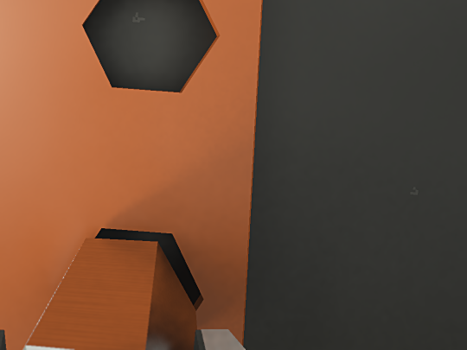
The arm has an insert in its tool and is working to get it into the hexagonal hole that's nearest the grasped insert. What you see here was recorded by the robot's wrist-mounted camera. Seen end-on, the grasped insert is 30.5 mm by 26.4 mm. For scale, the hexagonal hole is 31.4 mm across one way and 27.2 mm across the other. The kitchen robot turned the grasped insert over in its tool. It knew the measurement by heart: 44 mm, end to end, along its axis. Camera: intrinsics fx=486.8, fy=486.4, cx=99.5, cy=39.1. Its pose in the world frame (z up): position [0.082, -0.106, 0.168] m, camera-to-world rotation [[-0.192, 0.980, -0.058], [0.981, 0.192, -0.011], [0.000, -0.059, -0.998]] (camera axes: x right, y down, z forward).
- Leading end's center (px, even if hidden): x=122, y=302
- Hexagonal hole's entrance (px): x=132, y=293
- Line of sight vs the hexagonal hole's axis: 24 degrees
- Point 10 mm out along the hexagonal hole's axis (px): x=135, y=317
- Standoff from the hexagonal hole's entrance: 3.6 mm
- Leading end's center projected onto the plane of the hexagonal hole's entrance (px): x=121, y=294
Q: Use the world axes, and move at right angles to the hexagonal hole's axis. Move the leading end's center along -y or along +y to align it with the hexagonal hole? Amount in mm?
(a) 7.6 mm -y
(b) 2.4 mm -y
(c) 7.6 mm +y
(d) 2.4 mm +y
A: d
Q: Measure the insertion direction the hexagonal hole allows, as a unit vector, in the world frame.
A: [0.00, 0.00, -1.00]
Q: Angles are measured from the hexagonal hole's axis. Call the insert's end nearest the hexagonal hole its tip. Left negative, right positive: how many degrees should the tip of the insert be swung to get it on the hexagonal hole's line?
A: -9°
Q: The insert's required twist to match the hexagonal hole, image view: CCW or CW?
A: CW
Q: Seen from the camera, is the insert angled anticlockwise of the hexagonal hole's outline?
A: Yes
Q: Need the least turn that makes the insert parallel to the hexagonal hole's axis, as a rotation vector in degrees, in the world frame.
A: [-9, -1, 0]
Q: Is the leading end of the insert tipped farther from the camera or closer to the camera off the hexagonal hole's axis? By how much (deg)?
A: 2 degrees farther
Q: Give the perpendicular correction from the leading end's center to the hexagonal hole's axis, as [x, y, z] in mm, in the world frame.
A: [-0.5, 2.4, 0.0]
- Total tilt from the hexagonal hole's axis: 9 degrees
